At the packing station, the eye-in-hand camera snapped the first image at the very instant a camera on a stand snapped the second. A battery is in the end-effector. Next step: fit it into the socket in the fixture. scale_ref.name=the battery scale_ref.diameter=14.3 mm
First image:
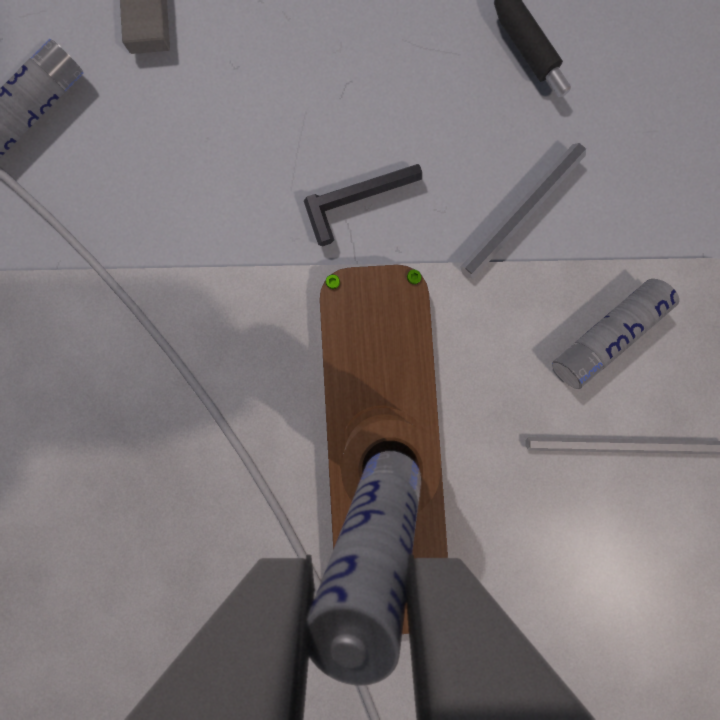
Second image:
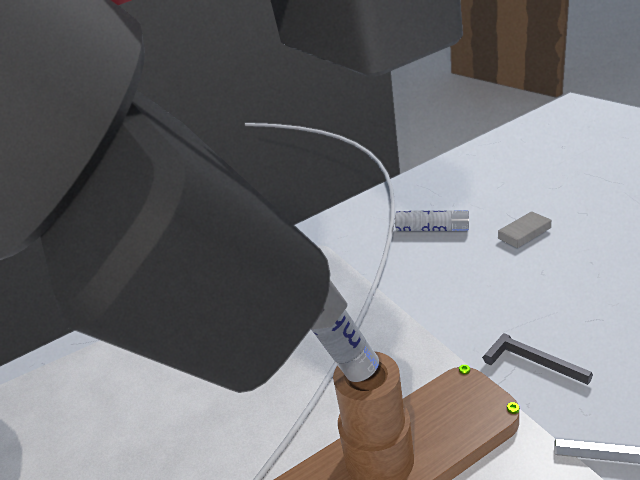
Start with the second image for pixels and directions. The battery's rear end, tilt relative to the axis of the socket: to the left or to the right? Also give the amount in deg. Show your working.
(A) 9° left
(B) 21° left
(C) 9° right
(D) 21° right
Leading end at (362, 367)
20 mm back along its center line: (337, 332)
If it were straight, that would be at (356, 328)
The difference has a component of 19.3 px to the left
At about 2.73 px/mm, that's 19.3 / 2.73 = 7.1 mm
Its rear end leans asin(7.1 / 20) = 21° that way, so its leading end points to the right
Final answer: B
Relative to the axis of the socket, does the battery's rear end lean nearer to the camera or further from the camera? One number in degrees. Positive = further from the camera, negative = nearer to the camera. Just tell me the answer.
3
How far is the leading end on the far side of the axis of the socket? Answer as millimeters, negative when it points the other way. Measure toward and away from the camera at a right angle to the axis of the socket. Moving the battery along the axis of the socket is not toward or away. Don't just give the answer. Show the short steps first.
Leading end at (362, 367), socket at (366, 374)
Gap along the axis ≈ 4.5 mm
Pushed straight in, it lands at (364, 375)
Its miss has a component of 1.0 px nearer to the camera
Scale that way ≈ 1.91 px/mm
Offset = 1.0 / 1.91 = 0.5 mm
Final answer: -0.5
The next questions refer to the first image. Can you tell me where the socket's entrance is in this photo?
(390, 469)
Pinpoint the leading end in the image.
(392, 477)
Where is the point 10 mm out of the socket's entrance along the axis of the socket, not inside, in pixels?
(393, 477)
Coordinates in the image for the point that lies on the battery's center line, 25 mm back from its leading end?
(376, 539)
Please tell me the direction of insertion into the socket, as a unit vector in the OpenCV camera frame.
[0.00, 0.07, 1.00]
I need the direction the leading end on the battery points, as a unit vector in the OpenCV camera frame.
[0.19, -0.24, 0.95]
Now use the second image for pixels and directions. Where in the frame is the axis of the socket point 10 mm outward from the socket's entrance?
(363, 355)
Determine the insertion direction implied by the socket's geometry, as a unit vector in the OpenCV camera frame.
[0.15, 0.83, 0.54]
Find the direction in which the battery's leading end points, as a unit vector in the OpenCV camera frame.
[0.50, 0.74, 0.45]
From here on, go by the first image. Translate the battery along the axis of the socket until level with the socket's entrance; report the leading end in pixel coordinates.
(391, 473)
